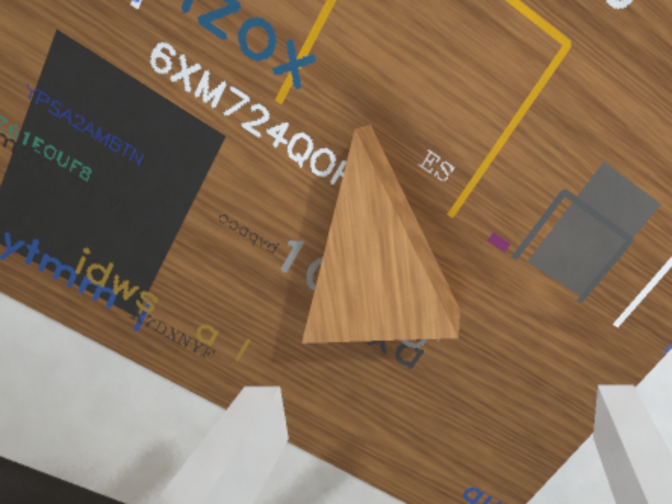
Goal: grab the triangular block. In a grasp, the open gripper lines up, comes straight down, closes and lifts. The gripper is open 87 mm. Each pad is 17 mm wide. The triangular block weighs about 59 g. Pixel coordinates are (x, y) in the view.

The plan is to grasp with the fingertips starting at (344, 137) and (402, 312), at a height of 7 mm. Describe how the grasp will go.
A finger hits the triangular block on the way in.
